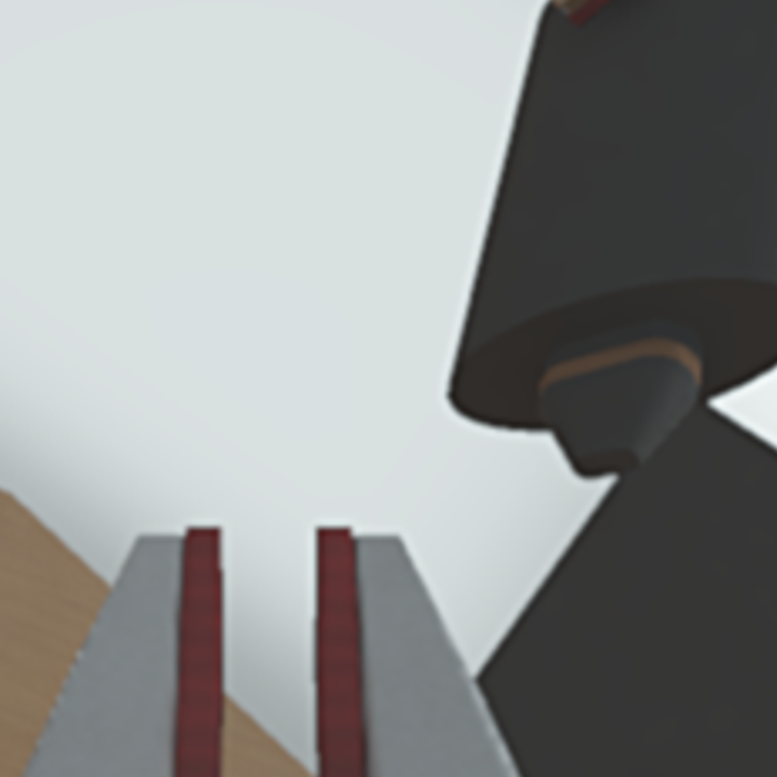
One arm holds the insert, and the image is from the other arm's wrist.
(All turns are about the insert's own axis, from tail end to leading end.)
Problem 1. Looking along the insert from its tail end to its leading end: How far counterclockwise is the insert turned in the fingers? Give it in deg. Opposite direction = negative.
+22

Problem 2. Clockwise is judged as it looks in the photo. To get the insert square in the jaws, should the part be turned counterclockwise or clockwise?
Counterclockwise
